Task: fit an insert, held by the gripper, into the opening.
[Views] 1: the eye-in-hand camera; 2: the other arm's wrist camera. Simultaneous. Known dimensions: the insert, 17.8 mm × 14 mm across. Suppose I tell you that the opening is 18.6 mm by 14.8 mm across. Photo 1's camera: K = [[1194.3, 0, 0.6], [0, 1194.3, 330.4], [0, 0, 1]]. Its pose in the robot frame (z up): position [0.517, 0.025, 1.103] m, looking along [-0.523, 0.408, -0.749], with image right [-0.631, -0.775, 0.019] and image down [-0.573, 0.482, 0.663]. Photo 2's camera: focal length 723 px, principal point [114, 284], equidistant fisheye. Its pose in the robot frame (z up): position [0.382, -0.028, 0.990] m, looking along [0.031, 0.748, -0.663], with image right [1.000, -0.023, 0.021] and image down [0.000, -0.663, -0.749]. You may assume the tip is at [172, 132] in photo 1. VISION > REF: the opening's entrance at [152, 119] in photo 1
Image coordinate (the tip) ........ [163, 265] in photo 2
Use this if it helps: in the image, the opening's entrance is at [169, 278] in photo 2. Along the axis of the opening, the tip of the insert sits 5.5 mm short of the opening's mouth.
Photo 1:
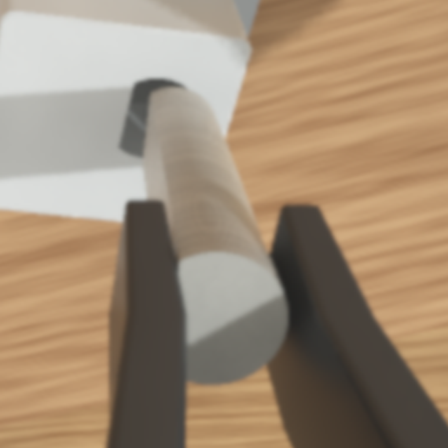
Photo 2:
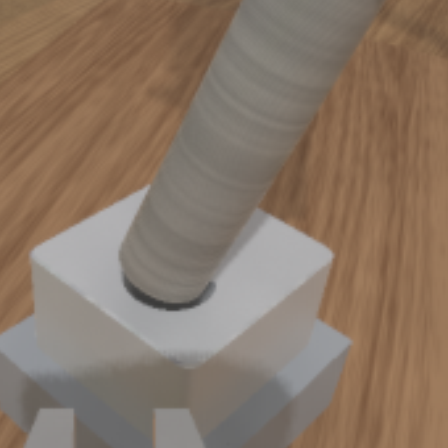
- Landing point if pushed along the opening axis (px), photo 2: [161, 287]
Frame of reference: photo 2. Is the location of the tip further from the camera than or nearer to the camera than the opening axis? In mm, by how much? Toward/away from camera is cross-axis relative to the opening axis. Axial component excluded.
3 mm nearer
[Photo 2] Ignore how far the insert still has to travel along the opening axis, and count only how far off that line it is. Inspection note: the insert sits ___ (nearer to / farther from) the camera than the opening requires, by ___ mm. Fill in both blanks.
Nearer to, 3 mm
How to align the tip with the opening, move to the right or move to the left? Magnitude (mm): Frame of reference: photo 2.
1 mm right
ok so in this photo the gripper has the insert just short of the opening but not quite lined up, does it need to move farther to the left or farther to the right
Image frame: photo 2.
farther to the right
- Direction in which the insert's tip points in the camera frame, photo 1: [0.08, -0.40, 0.92]
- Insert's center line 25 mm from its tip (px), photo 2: [218, 168]
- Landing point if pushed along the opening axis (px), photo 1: [169, 117]
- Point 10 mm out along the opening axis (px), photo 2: [173, 237]
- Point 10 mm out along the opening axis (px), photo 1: [158, 146]
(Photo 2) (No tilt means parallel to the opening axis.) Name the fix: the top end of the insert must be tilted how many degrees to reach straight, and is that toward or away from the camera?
5 degrees away from the camera
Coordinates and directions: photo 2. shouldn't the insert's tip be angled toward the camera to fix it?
yes
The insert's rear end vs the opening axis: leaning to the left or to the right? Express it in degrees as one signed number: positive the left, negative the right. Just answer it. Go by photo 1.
0
